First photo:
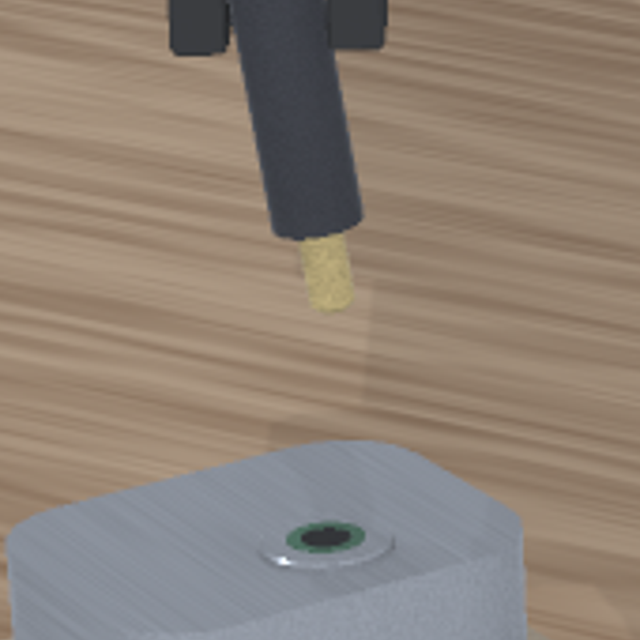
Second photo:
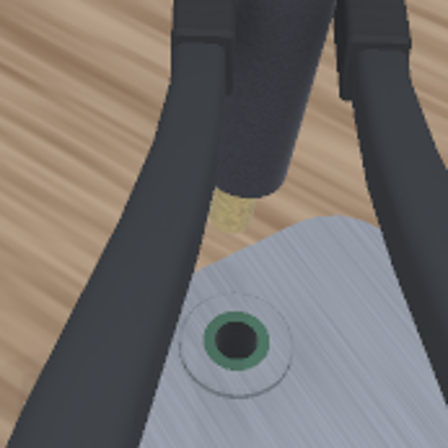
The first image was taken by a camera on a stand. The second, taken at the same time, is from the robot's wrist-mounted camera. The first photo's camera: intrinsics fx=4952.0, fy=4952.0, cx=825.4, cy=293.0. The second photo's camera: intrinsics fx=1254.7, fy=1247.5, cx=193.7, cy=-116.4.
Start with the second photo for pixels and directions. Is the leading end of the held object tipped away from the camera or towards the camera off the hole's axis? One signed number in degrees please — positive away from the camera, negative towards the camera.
-1.9
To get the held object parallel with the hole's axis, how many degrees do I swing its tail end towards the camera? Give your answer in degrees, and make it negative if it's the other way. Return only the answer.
1.9
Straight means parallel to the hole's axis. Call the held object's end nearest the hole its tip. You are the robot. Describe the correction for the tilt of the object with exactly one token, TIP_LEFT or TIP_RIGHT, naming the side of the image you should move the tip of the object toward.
TIP_RIGHT
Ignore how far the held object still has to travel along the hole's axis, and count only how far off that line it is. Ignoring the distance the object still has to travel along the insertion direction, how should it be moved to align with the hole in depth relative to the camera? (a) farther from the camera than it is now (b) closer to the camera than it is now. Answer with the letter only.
a
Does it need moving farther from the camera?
Yes.
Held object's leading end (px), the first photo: (334, 307)
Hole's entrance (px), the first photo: (326, 537)
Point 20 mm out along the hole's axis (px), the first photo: (317, 383)
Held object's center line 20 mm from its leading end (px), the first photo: (304, 151)
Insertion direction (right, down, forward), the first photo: [0.02, 0.94, 0.34]
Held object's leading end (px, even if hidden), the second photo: (228, 219)
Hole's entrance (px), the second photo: (236, 340)
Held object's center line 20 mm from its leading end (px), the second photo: (256, 113)
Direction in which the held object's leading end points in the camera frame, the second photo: [-0.15, 0.80, 0.58]
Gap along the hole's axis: 29 mm
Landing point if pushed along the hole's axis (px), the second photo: (219, 347)
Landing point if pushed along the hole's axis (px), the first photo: (346, 533)
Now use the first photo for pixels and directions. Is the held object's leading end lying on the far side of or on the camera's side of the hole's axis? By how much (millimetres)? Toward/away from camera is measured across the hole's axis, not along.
1 mm to the far side
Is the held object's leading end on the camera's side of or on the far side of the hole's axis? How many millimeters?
1 mm to the far side
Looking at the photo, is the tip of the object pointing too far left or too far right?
It's pointing too far right.
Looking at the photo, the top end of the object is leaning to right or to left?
left
